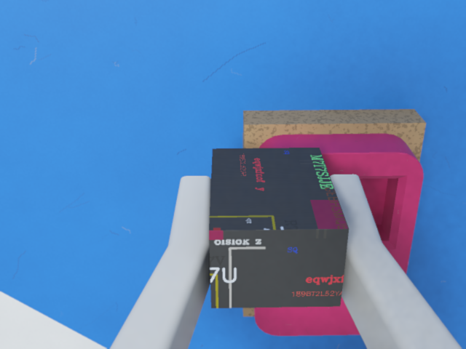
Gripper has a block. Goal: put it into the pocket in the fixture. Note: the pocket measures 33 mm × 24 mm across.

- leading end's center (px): [265, 181]
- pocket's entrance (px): [344, 214]
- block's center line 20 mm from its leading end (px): [269, 216]
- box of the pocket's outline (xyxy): [291, 181, 400, 245]
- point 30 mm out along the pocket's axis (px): [365, 272]
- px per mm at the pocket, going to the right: 3.1
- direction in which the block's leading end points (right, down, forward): [-0.02, -0.46, 0.89]
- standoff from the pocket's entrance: 1.5 mm
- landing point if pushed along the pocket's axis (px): [264, 179]
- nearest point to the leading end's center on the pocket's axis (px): [345, 216]

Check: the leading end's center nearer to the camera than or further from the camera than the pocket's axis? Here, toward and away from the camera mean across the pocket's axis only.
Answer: nearer

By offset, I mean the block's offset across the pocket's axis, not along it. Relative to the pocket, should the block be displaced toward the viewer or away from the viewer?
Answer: Away from the viewer

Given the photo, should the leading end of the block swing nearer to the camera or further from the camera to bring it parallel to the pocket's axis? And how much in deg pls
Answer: 0°

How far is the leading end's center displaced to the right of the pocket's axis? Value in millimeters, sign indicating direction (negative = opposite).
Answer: -21.5

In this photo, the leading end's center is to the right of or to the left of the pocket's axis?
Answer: left

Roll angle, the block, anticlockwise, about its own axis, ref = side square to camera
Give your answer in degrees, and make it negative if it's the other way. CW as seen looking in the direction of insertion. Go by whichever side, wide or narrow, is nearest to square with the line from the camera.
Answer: -8
